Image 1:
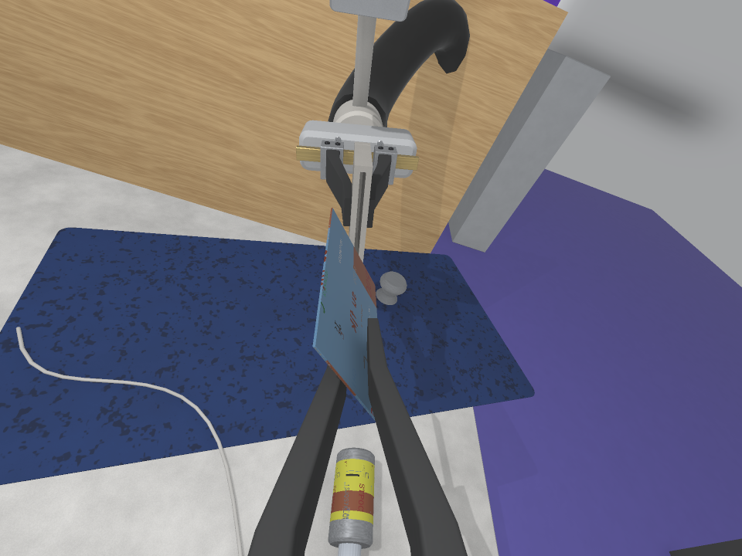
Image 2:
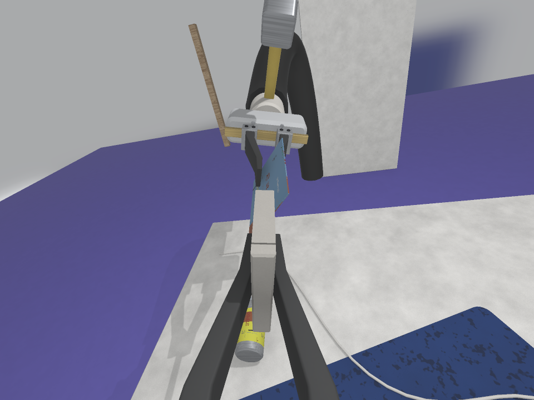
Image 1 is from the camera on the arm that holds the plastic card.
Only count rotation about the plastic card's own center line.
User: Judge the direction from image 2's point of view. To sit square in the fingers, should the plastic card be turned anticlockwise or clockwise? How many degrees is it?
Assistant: anticlockwise, 24°
